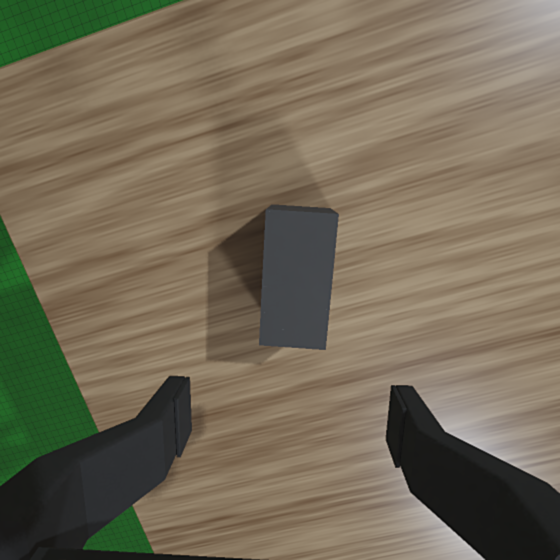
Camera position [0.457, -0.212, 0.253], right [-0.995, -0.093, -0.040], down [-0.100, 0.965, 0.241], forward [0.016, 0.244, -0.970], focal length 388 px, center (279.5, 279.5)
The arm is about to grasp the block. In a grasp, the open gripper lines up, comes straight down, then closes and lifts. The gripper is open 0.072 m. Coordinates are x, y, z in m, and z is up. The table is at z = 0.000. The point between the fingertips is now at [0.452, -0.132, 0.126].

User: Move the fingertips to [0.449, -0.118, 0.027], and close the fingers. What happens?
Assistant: It's held firmly, and lifts cleanly.
